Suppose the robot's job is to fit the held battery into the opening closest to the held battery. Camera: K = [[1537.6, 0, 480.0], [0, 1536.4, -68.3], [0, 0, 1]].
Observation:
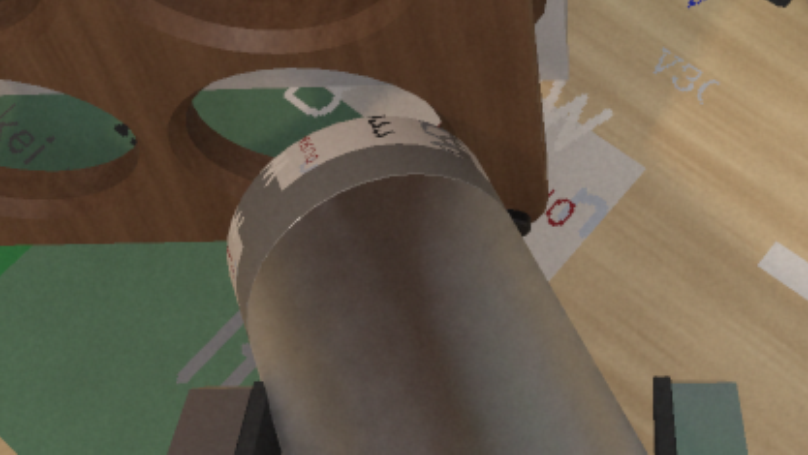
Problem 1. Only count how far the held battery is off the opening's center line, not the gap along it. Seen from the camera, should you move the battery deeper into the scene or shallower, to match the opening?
Deeper
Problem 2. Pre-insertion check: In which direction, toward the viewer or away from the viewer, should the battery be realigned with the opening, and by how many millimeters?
Away from the viewer, 5 mm
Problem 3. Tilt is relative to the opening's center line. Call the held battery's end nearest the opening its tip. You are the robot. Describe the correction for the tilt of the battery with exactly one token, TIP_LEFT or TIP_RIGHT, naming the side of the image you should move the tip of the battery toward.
TIP_RIGHT
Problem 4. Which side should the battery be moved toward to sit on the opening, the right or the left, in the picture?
left
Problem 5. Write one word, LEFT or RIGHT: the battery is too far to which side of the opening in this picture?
RIGHT
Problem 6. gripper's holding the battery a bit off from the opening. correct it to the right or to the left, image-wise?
to the left
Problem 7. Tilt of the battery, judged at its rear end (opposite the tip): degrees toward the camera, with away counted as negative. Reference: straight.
28°
